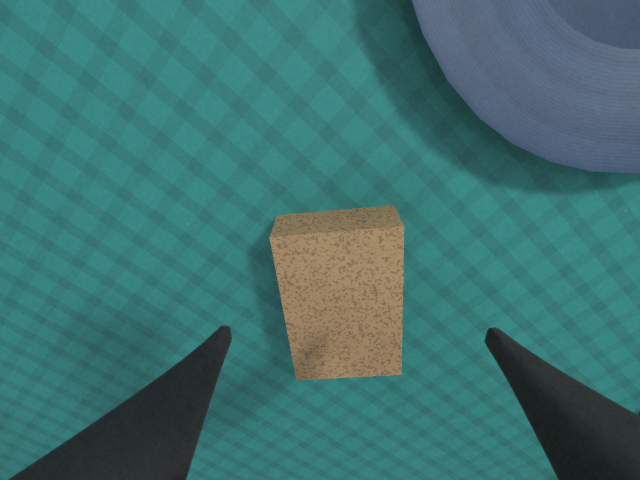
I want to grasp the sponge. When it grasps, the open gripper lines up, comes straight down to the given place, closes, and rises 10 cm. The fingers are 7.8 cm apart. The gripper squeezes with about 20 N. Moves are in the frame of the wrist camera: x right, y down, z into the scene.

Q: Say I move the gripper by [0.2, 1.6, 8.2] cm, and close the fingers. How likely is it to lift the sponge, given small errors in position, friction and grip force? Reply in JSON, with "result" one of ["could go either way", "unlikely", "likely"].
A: {"result": "unlikely"}

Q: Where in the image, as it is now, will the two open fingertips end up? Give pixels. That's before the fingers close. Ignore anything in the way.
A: [274, 320] and [415, 321]

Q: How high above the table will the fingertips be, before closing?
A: 3.6 cm
